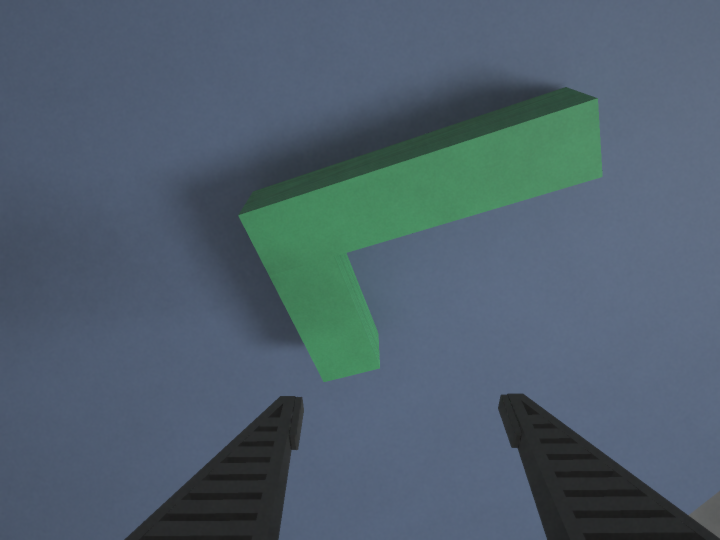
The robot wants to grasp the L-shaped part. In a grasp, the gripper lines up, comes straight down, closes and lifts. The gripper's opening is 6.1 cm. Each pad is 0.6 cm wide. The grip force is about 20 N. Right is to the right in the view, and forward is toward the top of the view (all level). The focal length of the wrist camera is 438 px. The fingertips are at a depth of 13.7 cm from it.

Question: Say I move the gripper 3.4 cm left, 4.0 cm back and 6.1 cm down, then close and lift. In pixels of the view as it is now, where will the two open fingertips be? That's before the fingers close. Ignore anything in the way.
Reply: (252, 363) and (378, 361)

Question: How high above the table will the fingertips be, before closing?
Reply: 1.0 cm

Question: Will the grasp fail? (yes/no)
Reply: yes

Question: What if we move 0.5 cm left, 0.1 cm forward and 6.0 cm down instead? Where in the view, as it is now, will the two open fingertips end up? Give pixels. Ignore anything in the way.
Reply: (307, 294) and (449, 292)

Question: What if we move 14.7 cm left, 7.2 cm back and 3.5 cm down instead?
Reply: (7, 452) and (136, 451)
